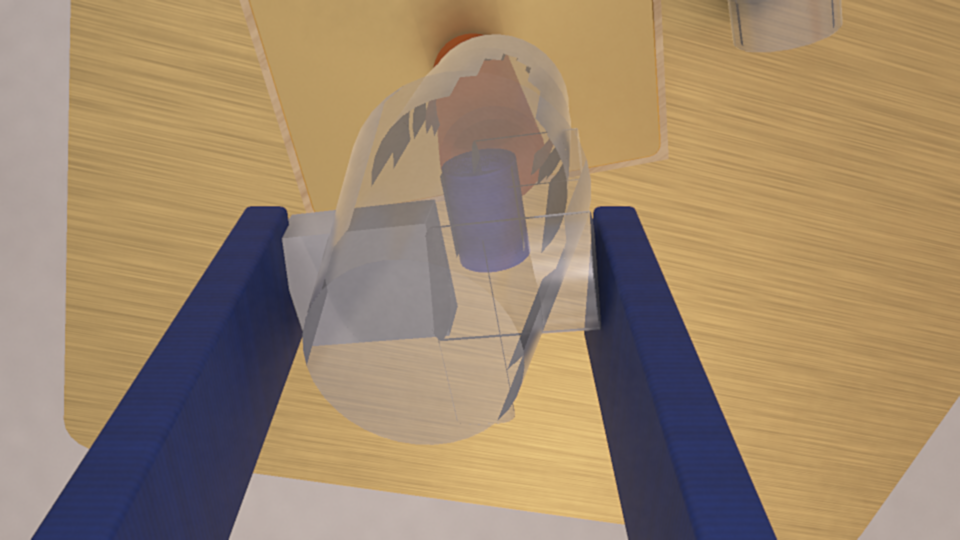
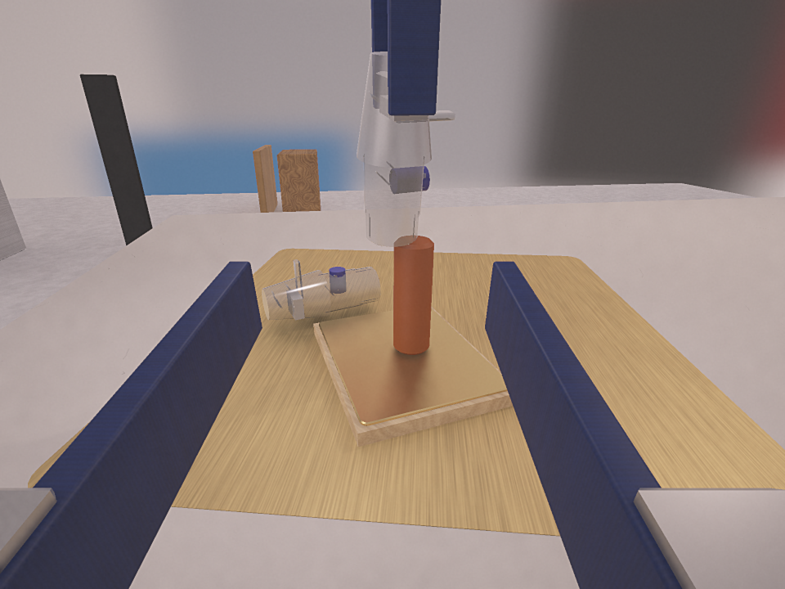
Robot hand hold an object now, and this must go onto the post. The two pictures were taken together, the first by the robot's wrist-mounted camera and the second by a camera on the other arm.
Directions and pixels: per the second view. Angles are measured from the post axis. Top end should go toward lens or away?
away
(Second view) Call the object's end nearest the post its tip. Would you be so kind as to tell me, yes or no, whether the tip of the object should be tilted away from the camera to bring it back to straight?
No
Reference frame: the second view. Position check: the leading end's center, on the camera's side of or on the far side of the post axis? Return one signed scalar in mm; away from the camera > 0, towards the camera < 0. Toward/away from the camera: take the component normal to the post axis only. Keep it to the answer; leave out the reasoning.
-2
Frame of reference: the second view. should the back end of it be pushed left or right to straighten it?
left
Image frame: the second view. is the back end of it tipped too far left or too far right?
right
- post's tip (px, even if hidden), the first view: [493, 161]
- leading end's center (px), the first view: [496, 107]
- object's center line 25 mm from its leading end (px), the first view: [481, 153]
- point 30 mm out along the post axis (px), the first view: [509, 227]
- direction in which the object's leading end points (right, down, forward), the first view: [0.12, -0.48, 0.87]
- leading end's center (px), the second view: [391, 234]
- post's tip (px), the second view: [414, 239]
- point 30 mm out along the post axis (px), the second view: [415, 182]
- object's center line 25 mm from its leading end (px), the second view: [393, 188]
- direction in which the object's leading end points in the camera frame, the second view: [-0.03, 0.82, 0.57]
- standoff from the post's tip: 3 mm
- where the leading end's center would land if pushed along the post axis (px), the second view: [391, 240]
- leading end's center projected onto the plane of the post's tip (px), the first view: [495, 102]
